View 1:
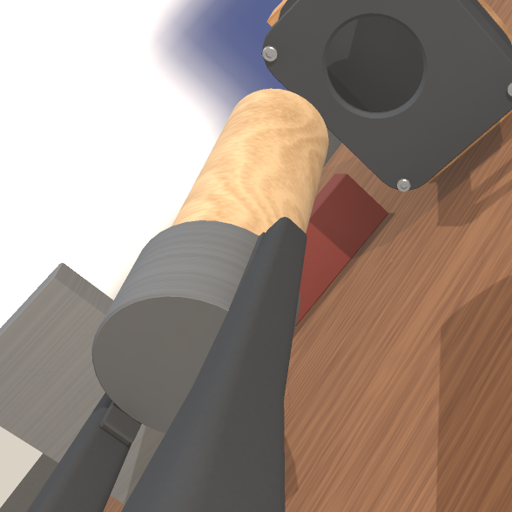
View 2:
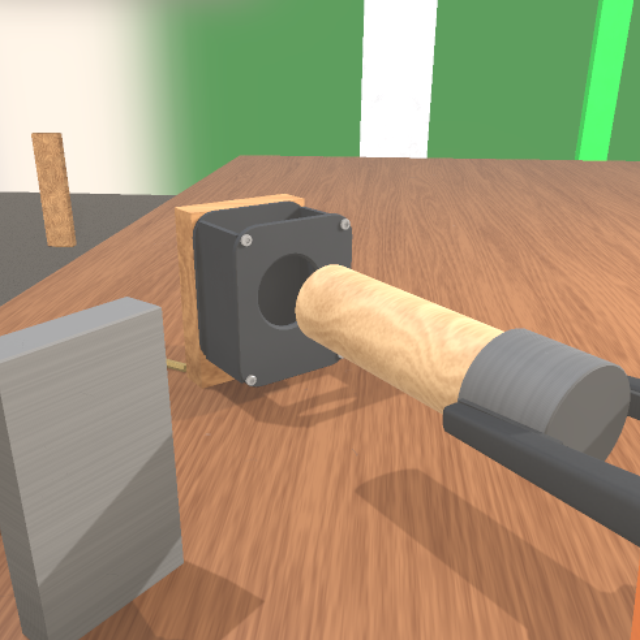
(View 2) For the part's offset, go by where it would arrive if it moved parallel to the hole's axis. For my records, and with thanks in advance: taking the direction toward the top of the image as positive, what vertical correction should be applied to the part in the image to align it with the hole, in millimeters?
-2.3 mm
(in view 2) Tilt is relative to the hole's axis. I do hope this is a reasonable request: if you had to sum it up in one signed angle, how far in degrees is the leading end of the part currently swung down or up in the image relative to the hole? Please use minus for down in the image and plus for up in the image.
+2°
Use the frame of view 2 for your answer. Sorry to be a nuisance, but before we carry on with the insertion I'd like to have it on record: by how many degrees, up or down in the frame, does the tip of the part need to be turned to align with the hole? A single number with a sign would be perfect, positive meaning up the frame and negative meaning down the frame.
-2°
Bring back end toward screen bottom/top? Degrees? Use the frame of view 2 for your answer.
Toward screen top, 2°
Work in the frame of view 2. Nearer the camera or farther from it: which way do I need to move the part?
Farther from it.
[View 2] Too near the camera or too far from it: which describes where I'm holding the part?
Too near the camera.
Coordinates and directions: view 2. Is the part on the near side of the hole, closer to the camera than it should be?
Yes
